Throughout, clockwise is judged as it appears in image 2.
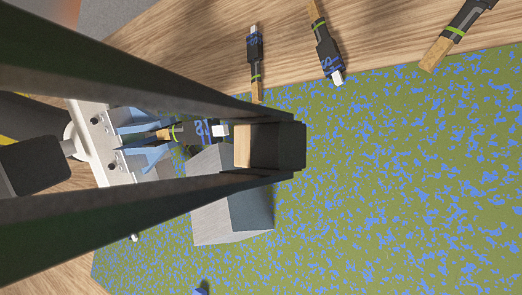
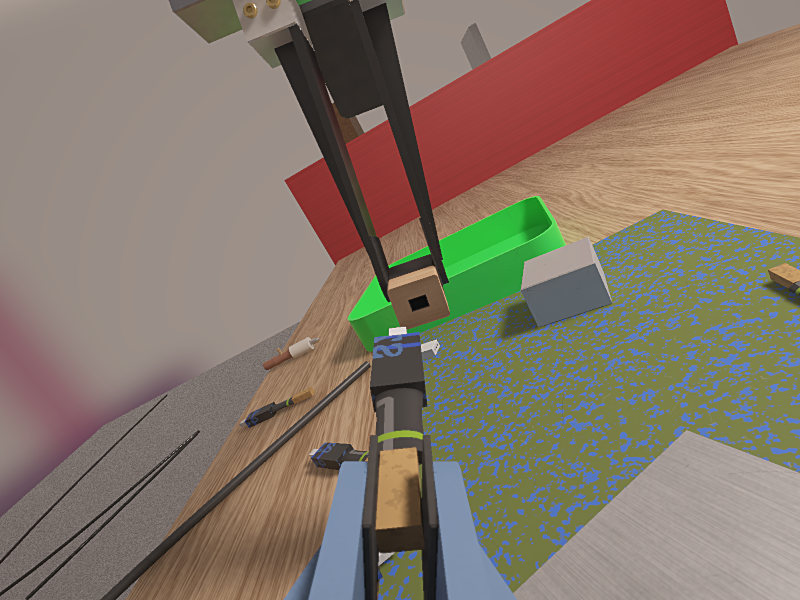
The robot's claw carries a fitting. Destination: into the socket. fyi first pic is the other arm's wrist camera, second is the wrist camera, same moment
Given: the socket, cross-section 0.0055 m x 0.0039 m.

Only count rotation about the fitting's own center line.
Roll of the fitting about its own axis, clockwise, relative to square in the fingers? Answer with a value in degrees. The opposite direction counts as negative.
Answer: -7
